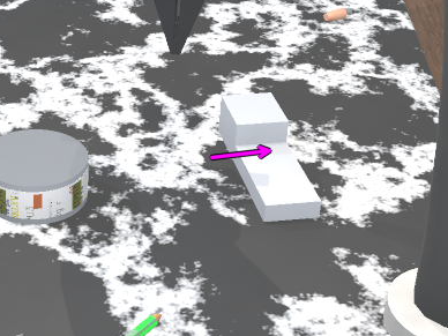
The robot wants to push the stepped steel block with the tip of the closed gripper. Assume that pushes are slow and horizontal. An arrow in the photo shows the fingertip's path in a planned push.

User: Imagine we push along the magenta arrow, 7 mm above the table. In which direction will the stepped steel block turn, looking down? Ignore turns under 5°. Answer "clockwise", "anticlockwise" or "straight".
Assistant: clockwise
